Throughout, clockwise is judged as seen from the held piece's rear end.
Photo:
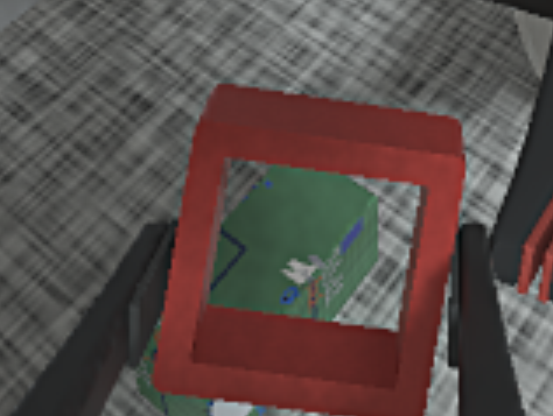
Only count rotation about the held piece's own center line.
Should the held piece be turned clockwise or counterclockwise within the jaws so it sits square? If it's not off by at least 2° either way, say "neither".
counterclockwise
